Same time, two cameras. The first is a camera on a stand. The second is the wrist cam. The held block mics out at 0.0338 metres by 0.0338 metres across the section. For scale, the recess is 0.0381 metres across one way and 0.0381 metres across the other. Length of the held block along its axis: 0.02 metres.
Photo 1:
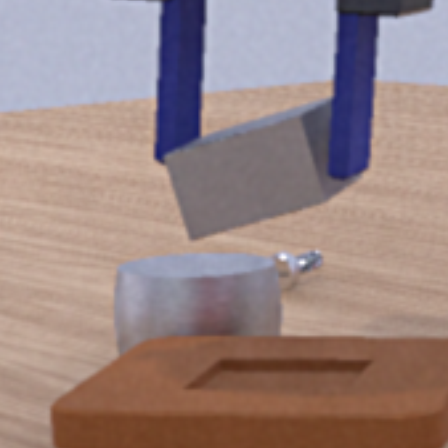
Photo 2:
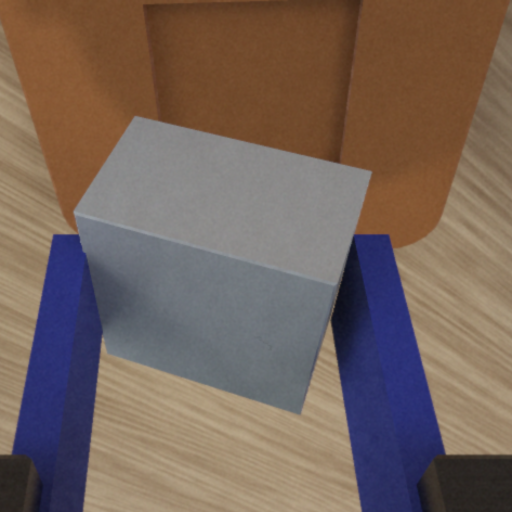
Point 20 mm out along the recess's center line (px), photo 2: (247, 164)
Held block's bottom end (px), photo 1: (277, 209)
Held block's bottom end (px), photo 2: (243, 226)
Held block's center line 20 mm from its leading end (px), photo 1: (252, 125)

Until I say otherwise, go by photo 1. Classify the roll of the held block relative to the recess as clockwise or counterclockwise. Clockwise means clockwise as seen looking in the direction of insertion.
Clockwise
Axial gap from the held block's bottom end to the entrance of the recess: 38 mm
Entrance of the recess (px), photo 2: (251, 98)
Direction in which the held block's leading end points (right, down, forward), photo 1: [0.30, 0.93, 0.22]
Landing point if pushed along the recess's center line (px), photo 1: (282, 372)
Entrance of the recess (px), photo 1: (280, 374)

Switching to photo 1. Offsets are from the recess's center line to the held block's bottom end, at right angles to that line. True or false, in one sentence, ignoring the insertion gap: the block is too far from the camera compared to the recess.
True, it is too far from the camera.

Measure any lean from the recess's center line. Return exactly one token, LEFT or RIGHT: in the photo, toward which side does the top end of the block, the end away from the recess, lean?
LEFT

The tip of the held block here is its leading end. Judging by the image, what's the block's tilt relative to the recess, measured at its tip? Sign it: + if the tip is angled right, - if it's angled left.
15.4°

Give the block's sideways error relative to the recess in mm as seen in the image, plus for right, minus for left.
+1 mm

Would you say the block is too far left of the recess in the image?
No
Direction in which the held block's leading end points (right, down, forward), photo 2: [0.35, -0.78, 0.52]
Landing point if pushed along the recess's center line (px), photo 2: (251, 86)
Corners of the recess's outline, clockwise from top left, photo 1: (181, 389), (221, 358), (375, 359), (344, 391)

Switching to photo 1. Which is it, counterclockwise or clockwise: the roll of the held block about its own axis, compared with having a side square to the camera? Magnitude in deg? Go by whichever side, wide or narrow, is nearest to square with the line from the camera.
Clockwise, 18.6 degrees
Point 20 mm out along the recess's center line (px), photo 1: (277, 289)

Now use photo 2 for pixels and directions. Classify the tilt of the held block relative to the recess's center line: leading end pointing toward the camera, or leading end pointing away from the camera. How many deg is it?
Toward, 2.5 degrees

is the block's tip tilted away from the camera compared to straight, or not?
no
